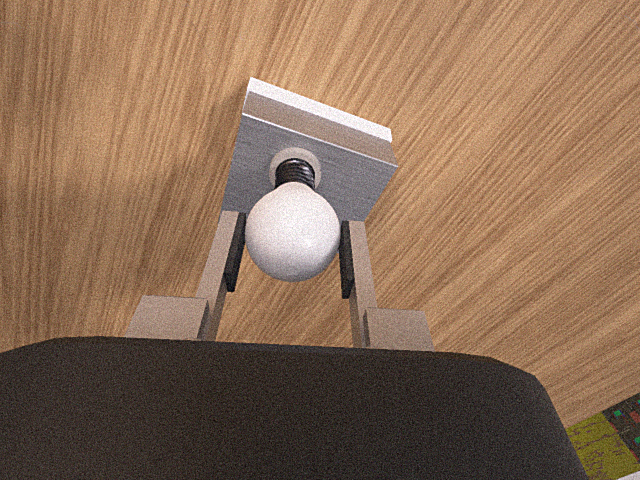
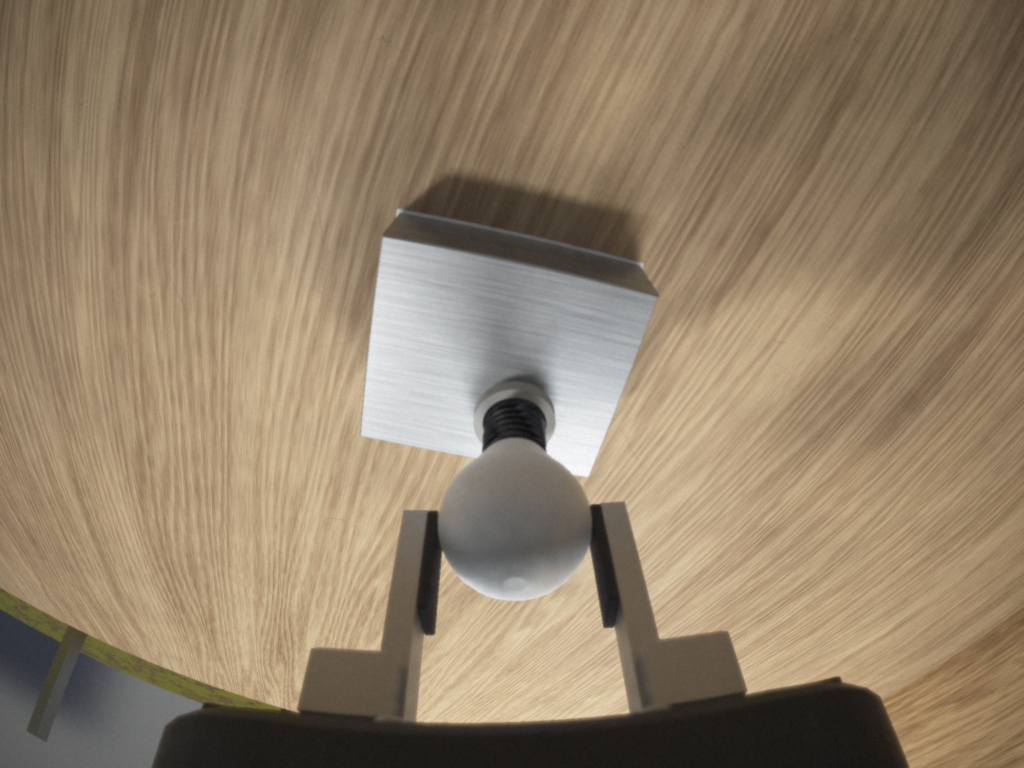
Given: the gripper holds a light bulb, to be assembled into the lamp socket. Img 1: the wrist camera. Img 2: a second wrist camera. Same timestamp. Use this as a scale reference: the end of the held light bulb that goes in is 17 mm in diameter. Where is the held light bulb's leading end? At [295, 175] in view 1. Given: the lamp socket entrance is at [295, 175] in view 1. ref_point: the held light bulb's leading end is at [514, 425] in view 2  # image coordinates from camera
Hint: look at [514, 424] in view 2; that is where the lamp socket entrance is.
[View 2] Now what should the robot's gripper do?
It's lined up and straight, so guide it straight in.
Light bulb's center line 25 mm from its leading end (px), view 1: [293, 212]
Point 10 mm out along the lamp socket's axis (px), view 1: [294, 189]
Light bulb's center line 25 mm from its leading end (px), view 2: [514, 486]
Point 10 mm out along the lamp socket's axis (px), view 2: [514, 447]
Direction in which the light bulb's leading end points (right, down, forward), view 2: [0.00, -0.52, 0.85]
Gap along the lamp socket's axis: 0.2 mm
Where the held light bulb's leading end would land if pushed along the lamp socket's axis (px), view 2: [514, 424]
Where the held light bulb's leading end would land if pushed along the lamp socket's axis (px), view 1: [295, 175]
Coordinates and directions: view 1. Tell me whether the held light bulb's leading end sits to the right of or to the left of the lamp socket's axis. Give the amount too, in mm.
0.0 mm
